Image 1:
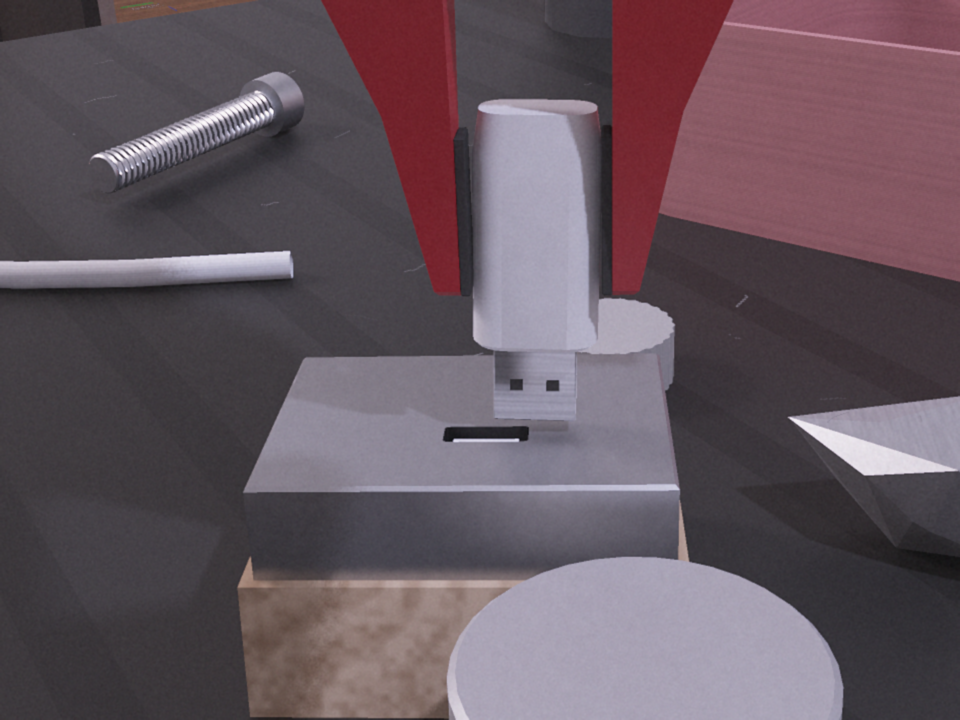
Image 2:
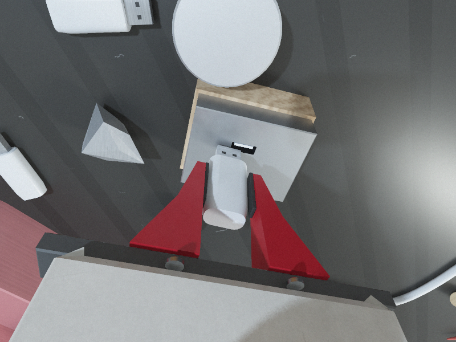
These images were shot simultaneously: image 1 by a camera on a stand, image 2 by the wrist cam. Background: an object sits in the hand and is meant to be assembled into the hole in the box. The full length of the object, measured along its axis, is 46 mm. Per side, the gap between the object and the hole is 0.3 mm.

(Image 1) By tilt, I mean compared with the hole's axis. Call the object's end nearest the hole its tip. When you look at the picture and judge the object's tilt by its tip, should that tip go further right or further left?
The tip should go further right.
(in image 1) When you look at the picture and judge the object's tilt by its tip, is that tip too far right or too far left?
The tip is too far left.
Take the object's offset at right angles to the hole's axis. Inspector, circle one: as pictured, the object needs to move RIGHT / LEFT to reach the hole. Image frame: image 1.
Left
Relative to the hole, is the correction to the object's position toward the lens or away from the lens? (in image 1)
Toward the lens
